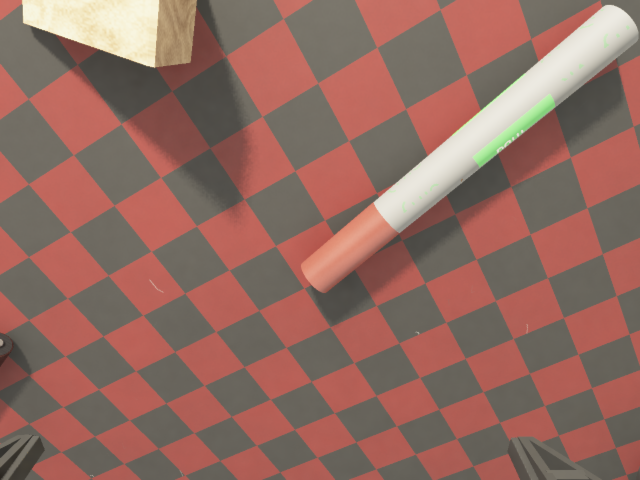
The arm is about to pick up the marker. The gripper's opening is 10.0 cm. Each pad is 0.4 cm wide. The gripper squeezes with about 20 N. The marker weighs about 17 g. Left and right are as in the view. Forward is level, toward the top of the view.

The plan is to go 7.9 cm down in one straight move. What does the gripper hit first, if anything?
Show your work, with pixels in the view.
Path of the gripper's tip: [275, 442] to [295, 268]
Height above the table: 10.2 cm to 2.3 cm
Nothing is in the way.
Answer: Nothing
